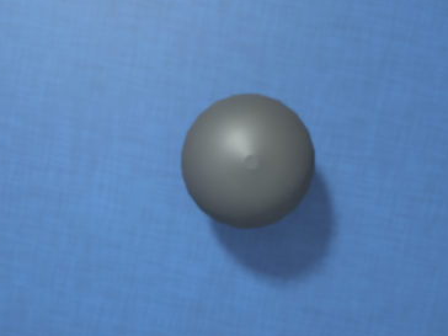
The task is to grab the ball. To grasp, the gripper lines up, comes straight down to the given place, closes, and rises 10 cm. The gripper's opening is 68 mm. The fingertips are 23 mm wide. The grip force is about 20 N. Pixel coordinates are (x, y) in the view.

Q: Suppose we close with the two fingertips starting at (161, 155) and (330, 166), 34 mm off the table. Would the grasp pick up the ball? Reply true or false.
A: true
